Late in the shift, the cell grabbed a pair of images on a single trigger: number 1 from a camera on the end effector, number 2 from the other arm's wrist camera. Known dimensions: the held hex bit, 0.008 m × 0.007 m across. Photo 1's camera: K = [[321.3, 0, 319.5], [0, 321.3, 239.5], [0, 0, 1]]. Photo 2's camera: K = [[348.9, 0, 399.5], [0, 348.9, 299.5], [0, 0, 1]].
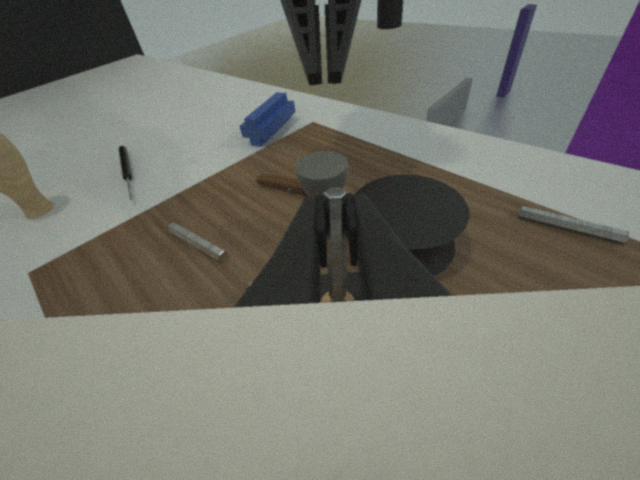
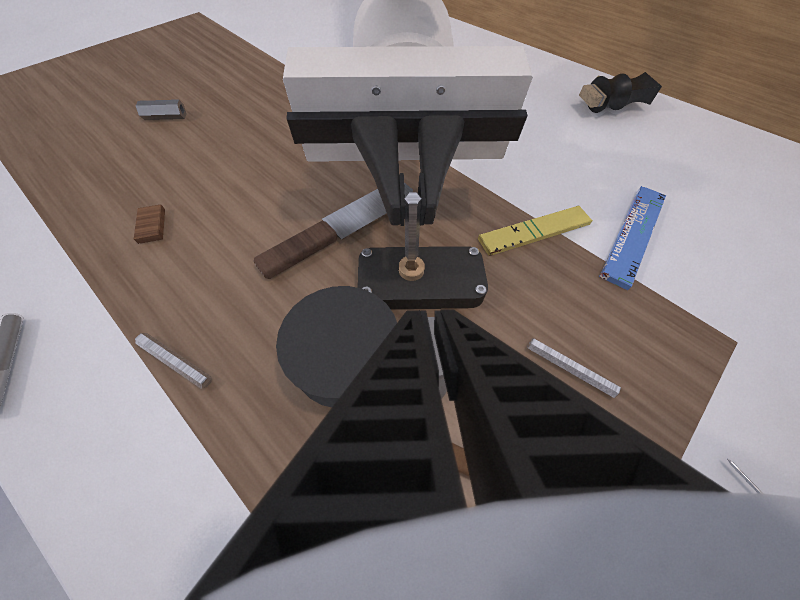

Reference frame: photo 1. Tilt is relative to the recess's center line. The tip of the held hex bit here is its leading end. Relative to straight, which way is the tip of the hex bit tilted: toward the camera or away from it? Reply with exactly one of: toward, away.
toward
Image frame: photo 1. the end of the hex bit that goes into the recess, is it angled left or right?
left
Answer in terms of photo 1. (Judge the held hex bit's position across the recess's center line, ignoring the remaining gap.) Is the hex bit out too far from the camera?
No
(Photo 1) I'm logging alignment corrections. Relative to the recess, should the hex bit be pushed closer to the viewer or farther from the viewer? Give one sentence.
It should be pushed farther from the viewer.
